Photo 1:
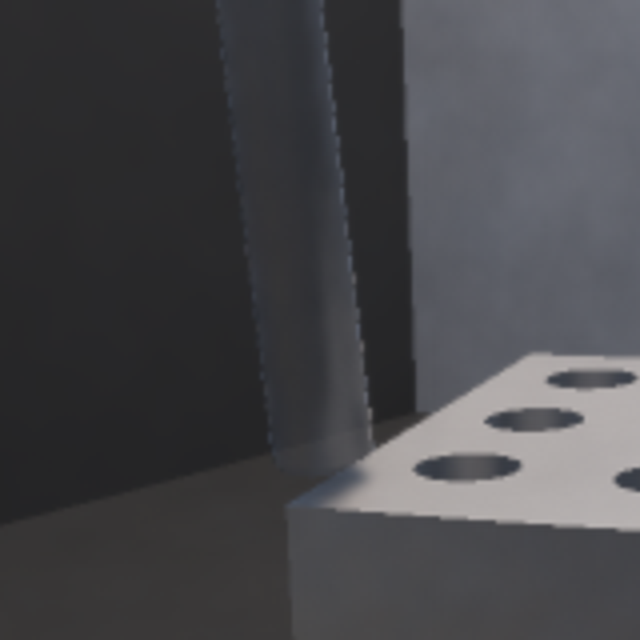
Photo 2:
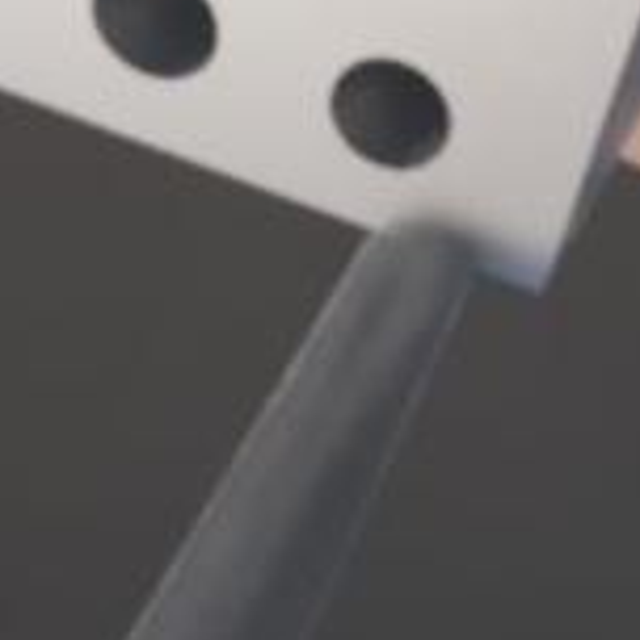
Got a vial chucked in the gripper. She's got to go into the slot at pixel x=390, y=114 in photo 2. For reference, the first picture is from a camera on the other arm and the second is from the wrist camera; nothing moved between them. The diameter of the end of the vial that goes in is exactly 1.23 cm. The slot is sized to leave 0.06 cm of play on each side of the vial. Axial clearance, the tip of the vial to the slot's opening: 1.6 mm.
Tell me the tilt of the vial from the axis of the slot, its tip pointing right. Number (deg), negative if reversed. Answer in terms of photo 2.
-2
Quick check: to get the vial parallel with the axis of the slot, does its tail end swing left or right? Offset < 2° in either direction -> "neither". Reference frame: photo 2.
left
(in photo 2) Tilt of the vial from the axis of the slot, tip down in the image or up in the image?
up
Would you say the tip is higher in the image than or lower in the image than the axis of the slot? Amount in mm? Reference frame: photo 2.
lower, 17 mm
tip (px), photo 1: (324, 462)
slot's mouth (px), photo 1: (467, 467)
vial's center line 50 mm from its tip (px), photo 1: (275, 57)
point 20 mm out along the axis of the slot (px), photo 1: (462, 307)
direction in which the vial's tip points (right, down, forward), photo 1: [0.11, 0.99, 0.12]
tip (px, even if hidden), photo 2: (419, 262)
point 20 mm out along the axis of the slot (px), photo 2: (327, 179)
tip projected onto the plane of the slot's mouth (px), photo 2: (423, 257)
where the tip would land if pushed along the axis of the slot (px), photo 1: (325, 474)
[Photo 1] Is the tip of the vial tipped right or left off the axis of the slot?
right
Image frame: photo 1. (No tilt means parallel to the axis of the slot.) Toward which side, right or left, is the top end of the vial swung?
left
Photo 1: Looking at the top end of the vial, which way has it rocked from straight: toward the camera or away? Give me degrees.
Toward the camera, 3°
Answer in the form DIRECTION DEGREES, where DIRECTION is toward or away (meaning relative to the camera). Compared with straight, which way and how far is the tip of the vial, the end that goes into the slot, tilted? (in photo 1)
away 3
